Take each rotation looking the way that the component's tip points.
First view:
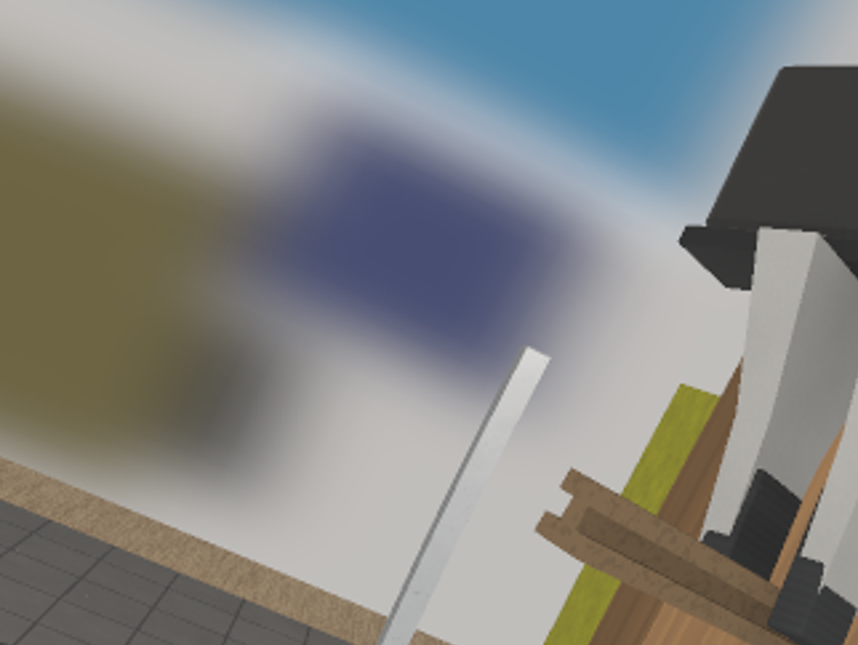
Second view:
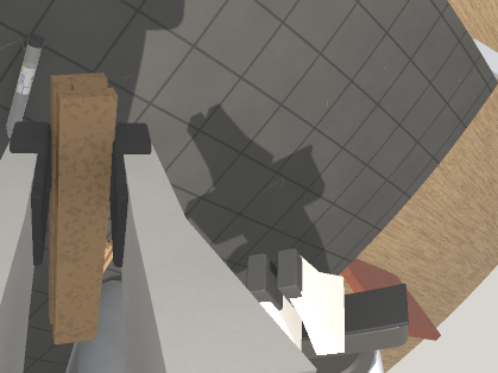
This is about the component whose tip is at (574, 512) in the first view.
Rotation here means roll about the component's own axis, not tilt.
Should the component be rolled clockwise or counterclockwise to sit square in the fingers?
Clockwise

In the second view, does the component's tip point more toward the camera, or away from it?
Away
